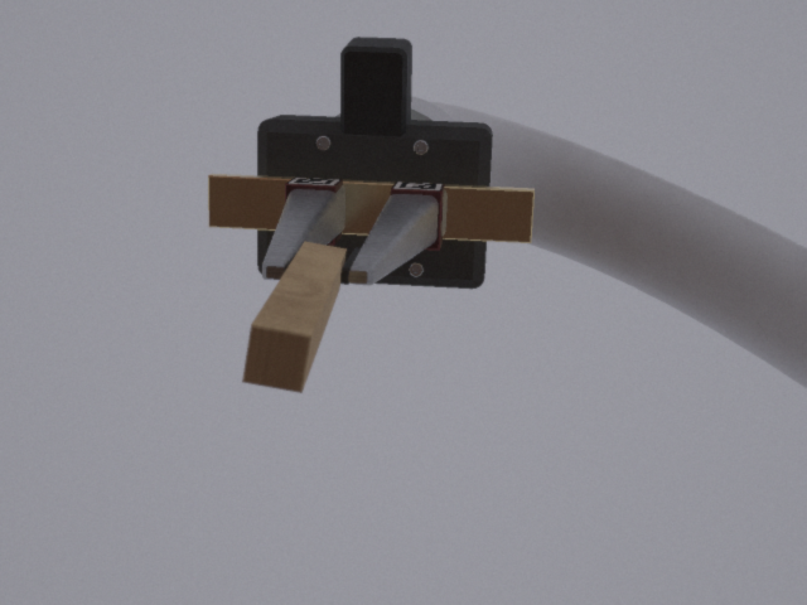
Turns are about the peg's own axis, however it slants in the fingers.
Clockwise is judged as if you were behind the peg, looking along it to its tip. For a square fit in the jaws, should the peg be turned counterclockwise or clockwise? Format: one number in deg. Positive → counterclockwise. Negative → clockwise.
-8
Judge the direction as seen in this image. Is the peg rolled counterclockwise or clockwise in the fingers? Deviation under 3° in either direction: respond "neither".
clockwise
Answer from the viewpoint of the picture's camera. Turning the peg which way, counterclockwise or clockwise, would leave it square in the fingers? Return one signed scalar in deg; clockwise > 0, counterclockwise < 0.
-8
